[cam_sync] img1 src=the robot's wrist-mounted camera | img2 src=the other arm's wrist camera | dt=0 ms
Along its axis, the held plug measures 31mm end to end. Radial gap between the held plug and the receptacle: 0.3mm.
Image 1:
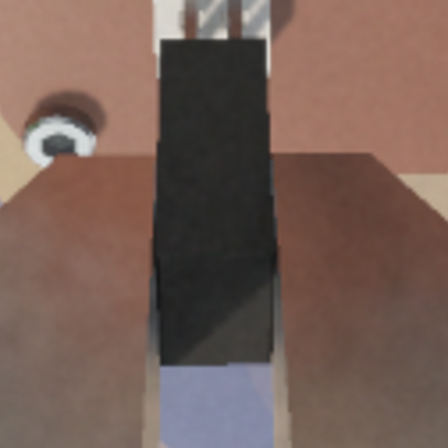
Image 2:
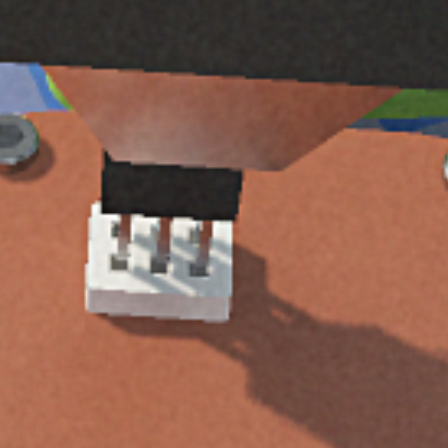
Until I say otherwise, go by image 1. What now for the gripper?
It's lined up and straight, so slide it straight in.

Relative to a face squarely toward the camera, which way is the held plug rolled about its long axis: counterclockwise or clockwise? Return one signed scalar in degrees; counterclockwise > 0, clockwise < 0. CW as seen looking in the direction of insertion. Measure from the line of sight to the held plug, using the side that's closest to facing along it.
0

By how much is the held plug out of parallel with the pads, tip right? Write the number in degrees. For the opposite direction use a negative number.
0
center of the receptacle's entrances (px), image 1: (212, 20)
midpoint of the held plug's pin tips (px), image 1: (212, 27)
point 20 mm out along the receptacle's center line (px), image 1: (213, 193)
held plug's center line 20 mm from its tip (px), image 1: (214, 202)
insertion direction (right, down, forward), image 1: [-0.02, -0.69, 0.72]
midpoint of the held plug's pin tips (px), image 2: (162, 241)
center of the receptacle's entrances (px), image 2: (160, 249)
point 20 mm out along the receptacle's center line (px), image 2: (175, 95)
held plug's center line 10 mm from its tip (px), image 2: (170, 167)
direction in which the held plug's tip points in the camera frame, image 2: [-0.03, 0.77, 0.64]
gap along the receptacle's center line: 1.1 mm
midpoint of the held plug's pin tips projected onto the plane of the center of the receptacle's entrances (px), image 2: (162, 249)
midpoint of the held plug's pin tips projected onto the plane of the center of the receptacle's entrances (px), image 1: (212, 19)
